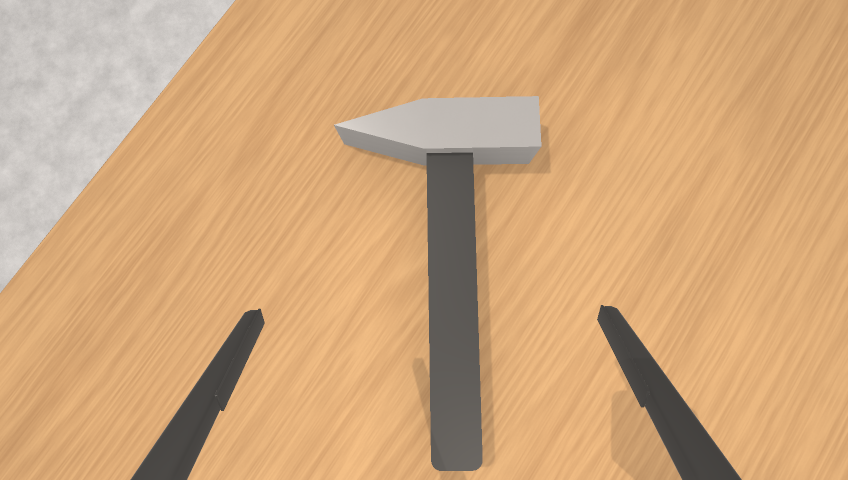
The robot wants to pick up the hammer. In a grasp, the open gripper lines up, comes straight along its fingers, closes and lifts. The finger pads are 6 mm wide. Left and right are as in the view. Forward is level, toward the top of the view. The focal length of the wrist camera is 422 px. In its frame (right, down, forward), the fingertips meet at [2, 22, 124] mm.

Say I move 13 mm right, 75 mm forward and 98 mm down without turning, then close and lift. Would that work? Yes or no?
Yes

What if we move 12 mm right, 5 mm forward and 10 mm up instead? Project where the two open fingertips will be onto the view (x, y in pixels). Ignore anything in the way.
[292, 297] and [656, 293]

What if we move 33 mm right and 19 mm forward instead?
[373, 252] and [704, 248]

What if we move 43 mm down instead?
[305, 312] and [555, 309]

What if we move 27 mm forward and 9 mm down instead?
[277, 229] and [583, 225]
